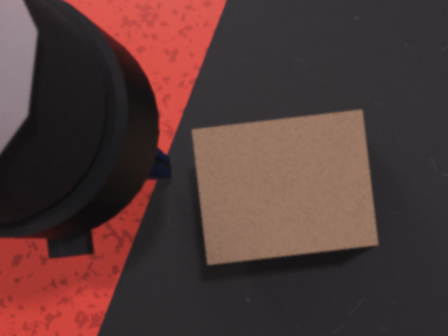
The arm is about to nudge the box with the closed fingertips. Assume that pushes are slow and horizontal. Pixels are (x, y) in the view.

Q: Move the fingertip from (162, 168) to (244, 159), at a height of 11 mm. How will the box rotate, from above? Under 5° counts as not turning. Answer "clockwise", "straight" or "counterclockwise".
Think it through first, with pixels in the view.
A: In the view, it goes mostly right.
The center of mass is at (295, 193). Projected to the push's height, it's at (300, 197).
The push's line passes above the center of mass.
Pushing right, above the center of mass, turns it clockwise.
Answer: clockwise
